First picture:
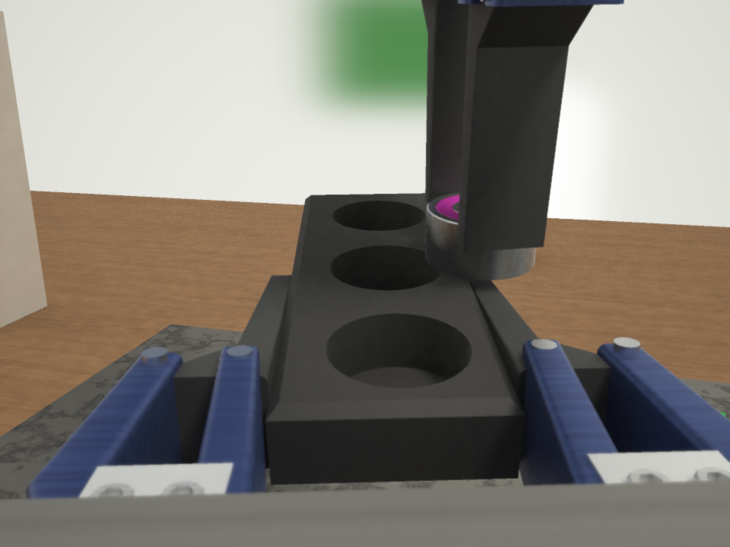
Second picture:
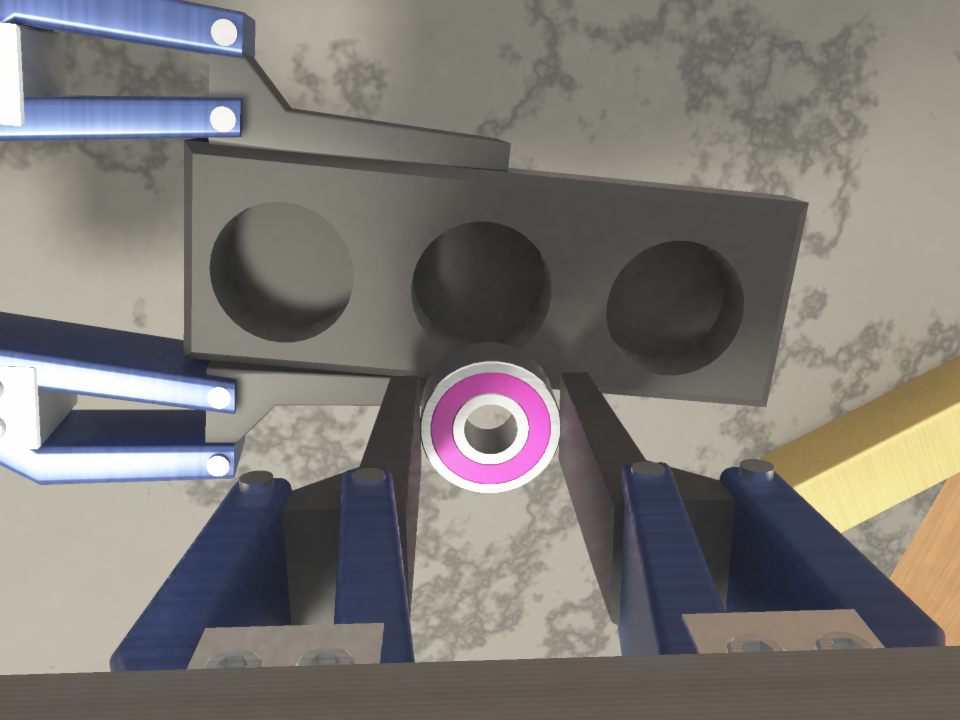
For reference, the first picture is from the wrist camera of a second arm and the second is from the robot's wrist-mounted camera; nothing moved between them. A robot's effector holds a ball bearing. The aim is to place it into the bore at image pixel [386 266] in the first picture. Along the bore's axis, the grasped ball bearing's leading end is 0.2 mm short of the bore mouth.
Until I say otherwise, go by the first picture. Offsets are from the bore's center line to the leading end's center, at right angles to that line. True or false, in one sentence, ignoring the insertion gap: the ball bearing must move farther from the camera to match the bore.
False, it must not move farther from the camera.
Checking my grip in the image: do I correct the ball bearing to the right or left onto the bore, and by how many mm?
Left, 23.5 mm
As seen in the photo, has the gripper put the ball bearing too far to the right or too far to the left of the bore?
It has put it too far to the right.
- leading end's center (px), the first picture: x=479, y=257
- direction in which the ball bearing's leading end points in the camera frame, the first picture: [0.00, 0.91, 0.41]
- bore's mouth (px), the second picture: x=481, y=292
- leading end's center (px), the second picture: x=487, y=405
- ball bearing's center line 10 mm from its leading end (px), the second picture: x=490, y=423
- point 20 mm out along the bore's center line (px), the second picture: x=485, y=315
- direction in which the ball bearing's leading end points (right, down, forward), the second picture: [-0.04, -0.30, 0.95]
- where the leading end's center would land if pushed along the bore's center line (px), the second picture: x=487, y=405
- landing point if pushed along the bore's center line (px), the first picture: x=479, y=258
